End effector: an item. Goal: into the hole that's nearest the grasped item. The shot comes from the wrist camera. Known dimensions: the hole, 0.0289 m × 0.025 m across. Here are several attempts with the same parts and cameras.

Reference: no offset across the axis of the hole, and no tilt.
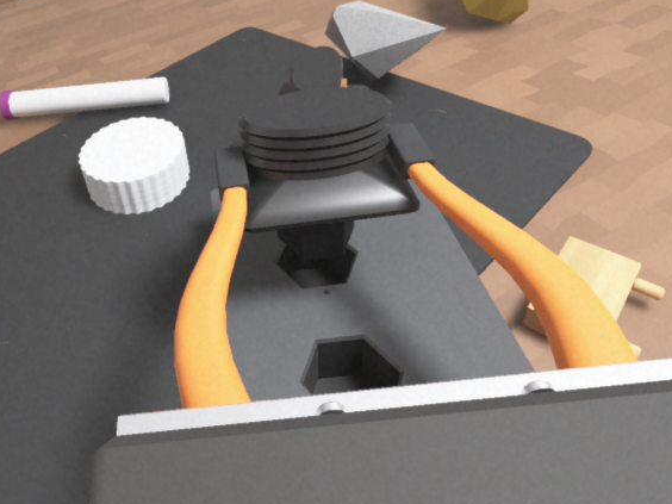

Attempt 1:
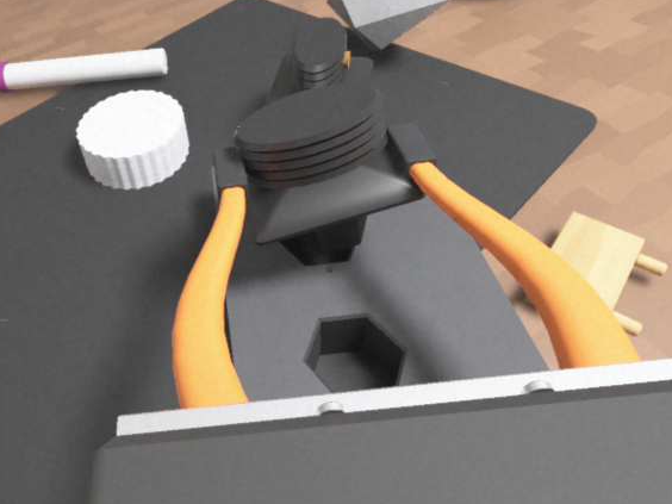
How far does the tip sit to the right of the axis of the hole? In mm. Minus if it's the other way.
4

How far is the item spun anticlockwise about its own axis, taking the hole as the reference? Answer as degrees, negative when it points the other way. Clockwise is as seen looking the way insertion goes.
4

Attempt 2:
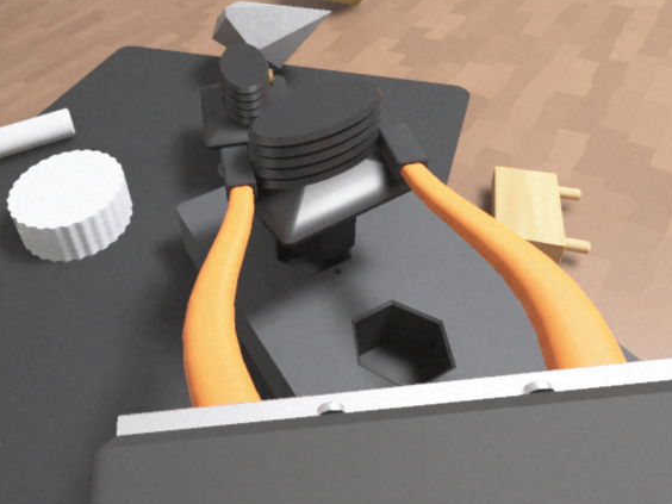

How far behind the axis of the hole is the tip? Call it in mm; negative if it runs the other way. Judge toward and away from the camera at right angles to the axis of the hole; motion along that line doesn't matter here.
-2

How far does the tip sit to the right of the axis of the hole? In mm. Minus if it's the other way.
2

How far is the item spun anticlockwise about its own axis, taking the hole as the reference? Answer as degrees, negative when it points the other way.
1

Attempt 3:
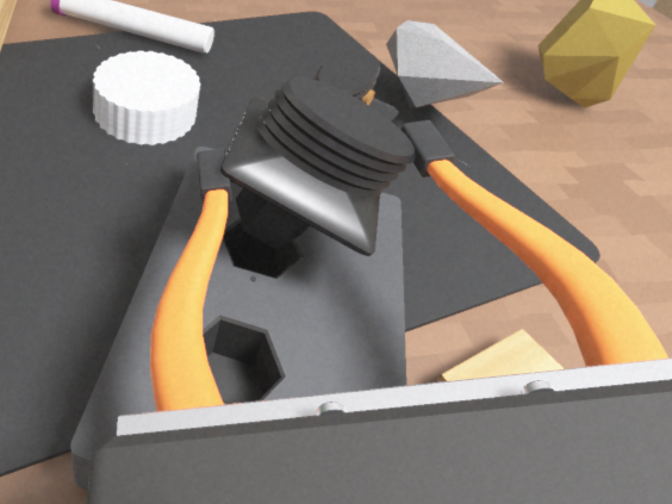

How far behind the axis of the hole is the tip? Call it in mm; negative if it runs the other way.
5

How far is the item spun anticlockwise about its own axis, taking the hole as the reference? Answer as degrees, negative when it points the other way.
-3

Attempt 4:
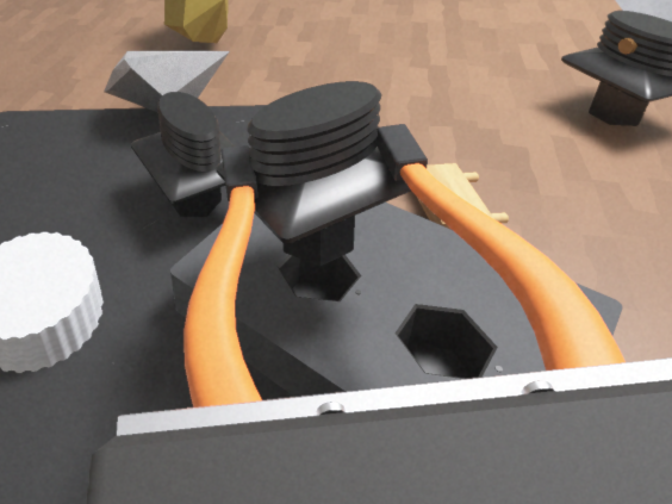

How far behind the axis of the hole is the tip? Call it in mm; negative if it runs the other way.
-4

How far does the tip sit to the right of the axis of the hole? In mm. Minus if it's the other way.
-2

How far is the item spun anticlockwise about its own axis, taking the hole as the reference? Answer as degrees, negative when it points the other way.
-23

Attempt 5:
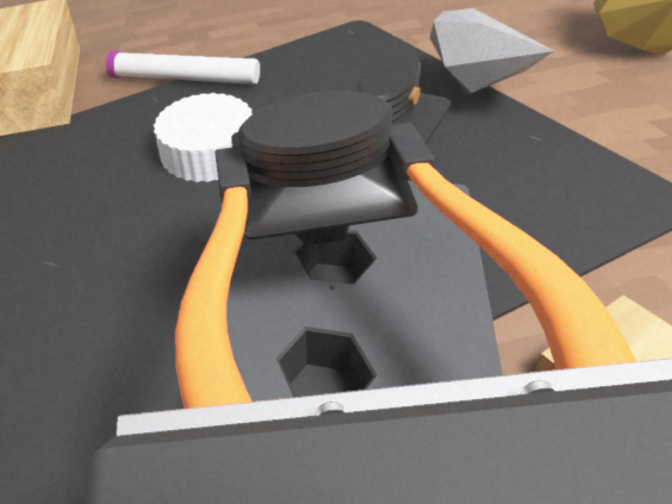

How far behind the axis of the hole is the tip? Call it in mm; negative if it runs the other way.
2

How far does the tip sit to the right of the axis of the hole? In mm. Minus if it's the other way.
-6

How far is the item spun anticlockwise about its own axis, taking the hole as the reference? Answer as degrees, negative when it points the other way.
16

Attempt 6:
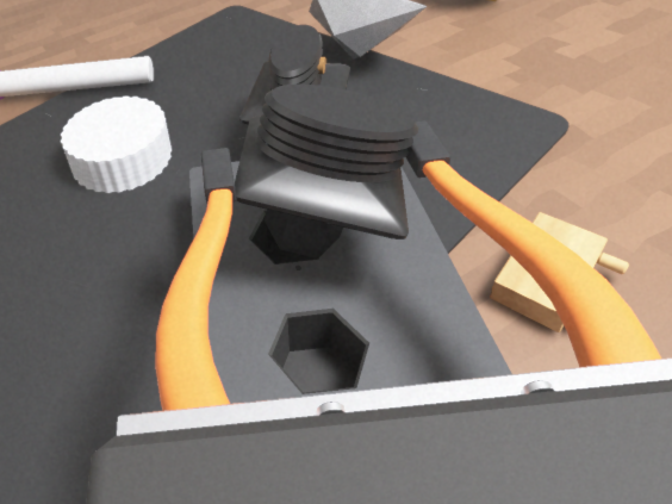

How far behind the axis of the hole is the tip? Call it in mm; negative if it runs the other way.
-5

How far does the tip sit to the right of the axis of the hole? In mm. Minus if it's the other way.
4

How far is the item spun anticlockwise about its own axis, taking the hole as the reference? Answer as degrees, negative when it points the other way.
-15

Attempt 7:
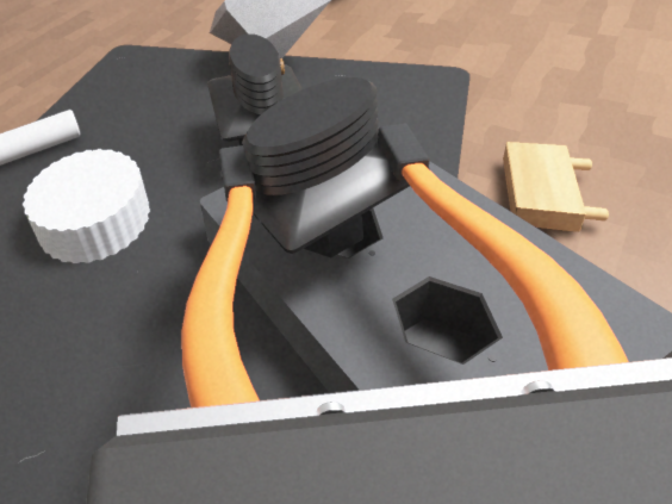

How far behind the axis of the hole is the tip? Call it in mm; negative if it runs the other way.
-6

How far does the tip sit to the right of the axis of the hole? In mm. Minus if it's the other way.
-5

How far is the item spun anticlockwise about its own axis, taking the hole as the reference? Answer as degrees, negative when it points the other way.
-2
